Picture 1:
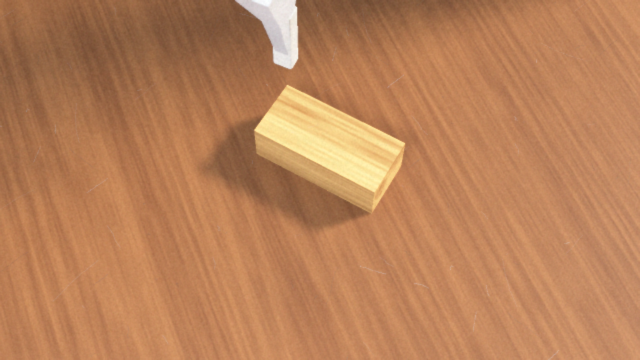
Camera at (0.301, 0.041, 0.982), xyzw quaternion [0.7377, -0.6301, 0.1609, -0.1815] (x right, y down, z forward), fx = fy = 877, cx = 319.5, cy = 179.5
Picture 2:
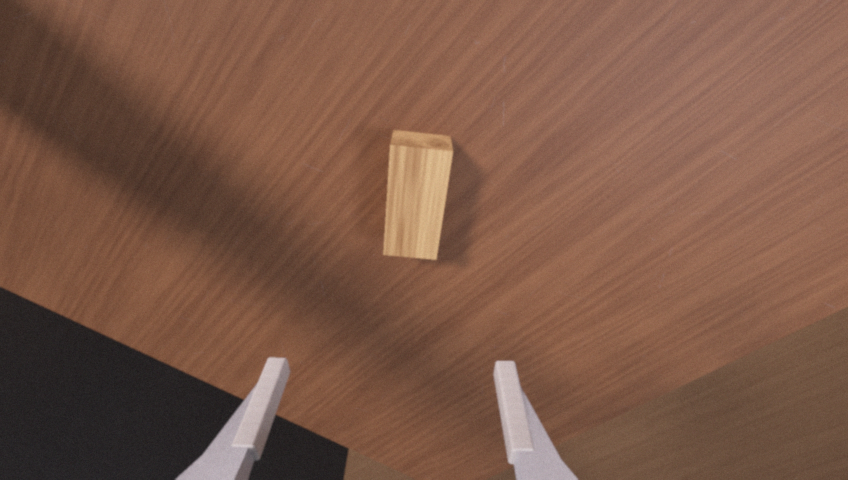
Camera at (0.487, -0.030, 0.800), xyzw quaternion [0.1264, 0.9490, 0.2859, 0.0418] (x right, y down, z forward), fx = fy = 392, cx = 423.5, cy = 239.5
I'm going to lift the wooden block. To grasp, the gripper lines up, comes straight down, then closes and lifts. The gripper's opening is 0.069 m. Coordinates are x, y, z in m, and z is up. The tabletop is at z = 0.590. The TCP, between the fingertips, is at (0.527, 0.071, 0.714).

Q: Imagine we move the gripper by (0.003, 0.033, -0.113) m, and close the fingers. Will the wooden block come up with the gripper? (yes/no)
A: no

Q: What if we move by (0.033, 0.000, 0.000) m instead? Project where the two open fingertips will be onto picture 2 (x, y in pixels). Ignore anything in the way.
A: (202, 380) and (399, 383)

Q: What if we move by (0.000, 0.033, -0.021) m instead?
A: (338, 373) and (500, 375)

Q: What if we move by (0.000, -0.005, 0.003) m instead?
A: (279, 361) and (492, 364)

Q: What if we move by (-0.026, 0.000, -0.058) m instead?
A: (380, 249) and (534, 251)
